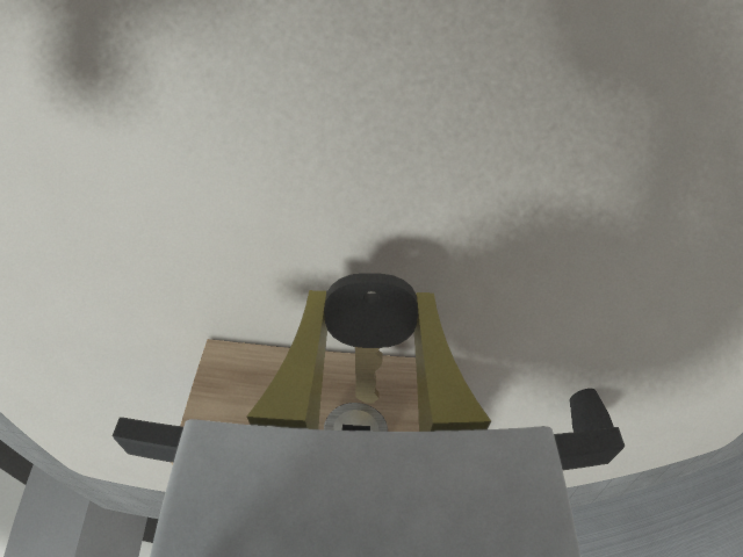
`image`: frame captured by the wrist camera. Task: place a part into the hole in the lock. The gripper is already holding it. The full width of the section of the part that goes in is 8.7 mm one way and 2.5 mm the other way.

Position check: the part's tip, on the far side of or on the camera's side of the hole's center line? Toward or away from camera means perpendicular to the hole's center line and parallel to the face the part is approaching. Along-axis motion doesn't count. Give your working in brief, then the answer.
Leading end at (369, 399), hole at (356, 429)
Gap along the axis ≈ 1.9 mm
Pushed straight in, it lands at (368, 402)
Its miss has a component of 28.3 px away from the camera
Scale that way ≈ 2.59 px/mm
Offset = 28.3 / 2.59 = 10.9 mm
Answer: far side
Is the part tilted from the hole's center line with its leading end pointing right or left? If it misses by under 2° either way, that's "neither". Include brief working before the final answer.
Leading end at (369, 399)
50 mm back along its center line: (371, 289)
If it were straight, that would be at (390, 294)
The difference has a component of 19.5 px left
At about 4.05 px/mm, that's 19.5 / 4.05 = 4.8 mm
Its tail end leans asin(4.8 / 50) = 6° that way, so its leading end points right
Answer: right
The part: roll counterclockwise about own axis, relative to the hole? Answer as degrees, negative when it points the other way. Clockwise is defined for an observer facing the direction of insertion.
0
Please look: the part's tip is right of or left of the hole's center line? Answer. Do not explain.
right
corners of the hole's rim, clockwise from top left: (342, 424), (370, 426), (370, 434), (341, 432)
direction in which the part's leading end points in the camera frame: [-0.01, 0.76, 0.65]
